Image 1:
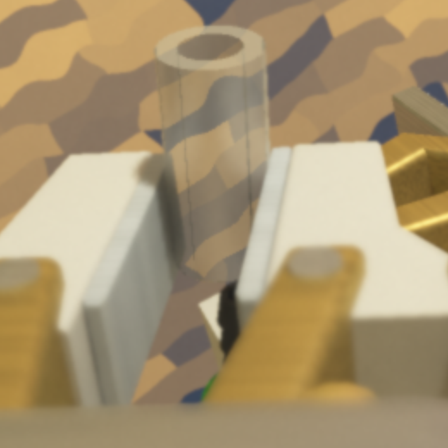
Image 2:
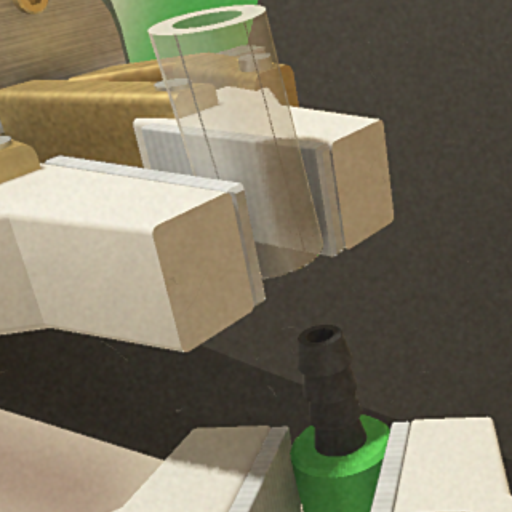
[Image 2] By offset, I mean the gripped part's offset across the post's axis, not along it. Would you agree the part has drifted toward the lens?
No

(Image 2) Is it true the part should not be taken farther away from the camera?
Yes

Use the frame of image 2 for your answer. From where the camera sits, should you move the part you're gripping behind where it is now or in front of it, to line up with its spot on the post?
In front

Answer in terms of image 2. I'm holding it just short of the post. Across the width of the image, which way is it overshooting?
To the left.

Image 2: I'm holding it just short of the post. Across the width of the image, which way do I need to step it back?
To the right.

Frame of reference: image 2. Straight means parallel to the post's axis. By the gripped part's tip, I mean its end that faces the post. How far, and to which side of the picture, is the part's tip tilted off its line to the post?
3° to the right

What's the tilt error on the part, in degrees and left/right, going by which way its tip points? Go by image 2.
3° right

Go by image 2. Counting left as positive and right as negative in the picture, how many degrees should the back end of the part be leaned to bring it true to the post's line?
-3°
